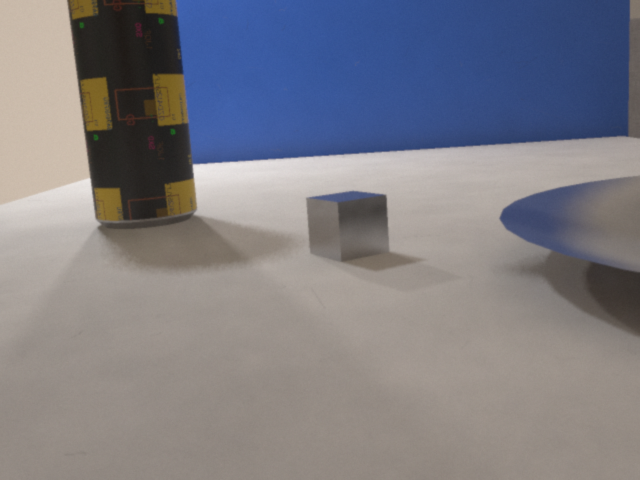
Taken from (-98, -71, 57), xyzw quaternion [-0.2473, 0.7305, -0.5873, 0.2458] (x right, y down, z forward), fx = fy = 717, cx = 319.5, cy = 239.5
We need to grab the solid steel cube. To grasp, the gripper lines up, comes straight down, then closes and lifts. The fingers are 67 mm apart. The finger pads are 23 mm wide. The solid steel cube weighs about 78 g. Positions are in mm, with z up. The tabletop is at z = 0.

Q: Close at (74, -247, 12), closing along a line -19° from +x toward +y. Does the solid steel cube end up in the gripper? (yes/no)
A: no
